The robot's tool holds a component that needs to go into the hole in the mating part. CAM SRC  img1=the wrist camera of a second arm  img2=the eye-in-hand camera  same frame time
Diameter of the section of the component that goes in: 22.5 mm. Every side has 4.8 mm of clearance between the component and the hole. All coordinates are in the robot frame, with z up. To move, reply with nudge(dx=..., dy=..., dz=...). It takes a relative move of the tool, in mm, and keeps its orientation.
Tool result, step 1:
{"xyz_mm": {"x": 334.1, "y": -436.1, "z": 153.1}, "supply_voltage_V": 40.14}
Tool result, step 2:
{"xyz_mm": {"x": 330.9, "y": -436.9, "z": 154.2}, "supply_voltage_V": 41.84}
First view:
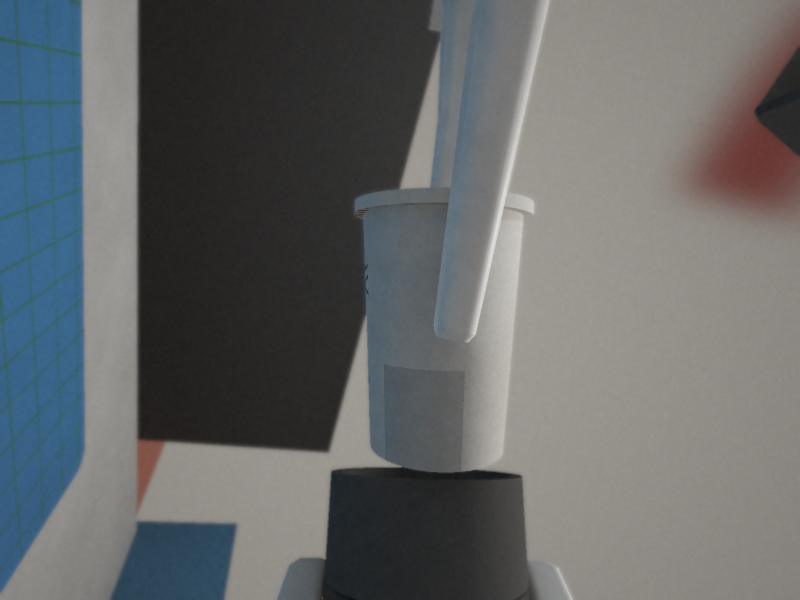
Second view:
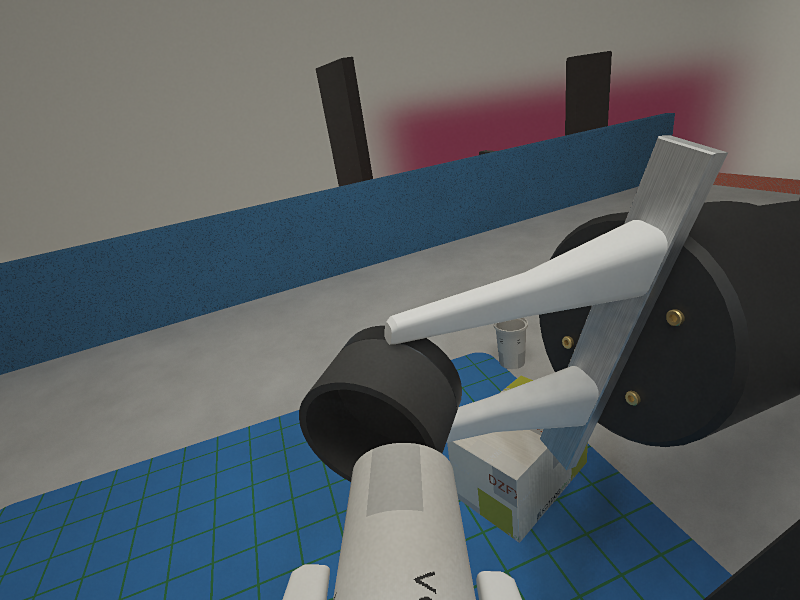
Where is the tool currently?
{"x": 330.9, "y": -436.9, "z": 154.2}
